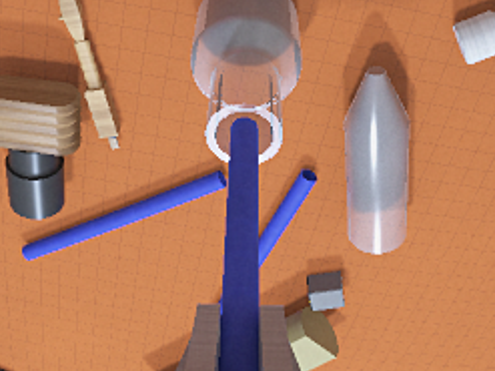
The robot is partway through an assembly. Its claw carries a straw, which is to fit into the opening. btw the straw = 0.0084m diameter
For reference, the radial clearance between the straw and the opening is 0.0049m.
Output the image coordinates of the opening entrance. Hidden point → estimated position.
(244, 135)

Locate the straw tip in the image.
(244, 129)

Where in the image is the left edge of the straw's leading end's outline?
(230, 128)

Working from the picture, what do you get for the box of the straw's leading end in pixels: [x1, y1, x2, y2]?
[230, 117, 258, 140]

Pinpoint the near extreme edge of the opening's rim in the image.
(244, 111)

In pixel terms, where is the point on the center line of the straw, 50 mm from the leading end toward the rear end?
(241, 239)

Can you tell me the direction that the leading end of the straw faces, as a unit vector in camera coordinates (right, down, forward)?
[0.00, -0.49, 0.87]

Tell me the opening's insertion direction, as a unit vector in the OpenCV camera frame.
[0.00, -0.54, 0.84]

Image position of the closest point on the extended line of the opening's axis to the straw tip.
(244, 137)

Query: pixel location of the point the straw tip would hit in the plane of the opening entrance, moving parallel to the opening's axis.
(244, 127)

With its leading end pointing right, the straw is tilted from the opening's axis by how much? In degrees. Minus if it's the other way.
-0.1

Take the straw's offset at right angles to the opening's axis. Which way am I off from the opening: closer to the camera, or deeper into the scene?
Closer to the camera.

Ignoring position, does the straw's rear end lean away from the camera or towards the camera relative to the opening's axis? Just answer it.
towards

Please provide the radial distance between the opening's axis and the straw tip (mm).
3.3 mm
